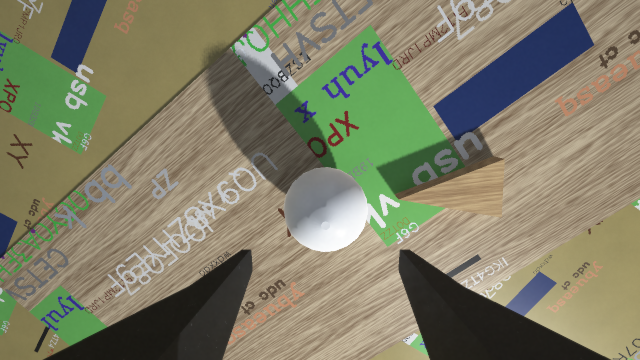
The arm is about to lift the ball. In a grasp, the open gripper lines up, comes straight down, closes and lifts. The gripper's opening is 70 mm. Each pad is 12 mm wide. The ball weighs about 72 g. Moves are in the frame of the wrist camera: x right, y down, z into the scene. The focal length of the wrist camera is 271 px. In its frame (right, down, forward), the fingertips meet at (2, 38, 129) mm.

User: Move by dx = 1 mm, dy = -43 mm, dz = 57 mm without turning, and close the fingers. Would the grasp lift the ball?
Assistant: No.
